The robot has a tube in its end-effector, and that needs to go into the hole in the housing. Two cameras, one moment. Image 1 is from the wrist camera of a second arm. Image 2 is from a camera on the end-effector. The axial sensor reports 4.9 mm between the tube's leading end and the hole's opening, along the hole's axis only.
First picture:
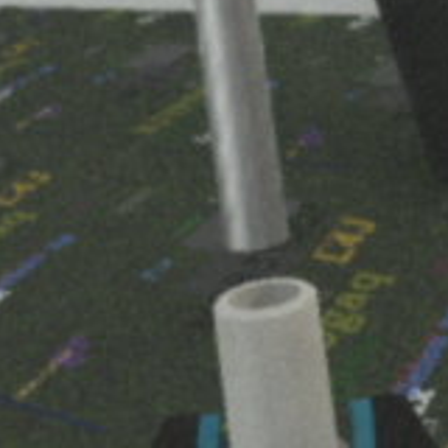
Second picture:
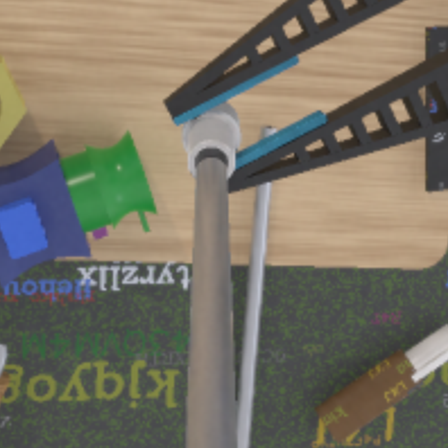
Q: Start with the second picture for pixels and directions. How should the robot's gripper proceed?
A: It's lined up and straight, so guide it straight in.
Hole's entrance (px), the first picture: (264,295)
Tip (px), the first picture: (257,240)
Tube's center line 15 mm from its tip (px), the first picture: (235,79)
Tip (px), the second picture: (211,172)
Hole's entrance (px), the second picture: (211,163)
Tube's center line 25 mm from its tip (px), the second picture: (211,225)
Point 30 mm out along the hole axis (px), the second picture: (211,225)
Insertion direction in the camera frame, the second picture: [0.00, -0.32, 0.95]
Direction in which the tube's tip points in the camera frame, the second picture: [0.00, -0.32, 0.95]
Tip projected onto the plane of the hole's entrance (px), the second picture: (211,163)
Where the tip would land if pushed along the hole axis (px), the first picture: (264,295)

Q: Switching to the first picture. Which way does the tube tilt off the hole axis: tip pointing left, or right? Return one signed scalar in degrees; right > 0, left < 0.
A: 0

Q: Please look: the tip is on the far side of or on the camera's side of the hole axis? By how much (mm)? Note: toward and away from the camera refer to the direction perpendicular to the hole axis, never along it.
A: 0.0 mm
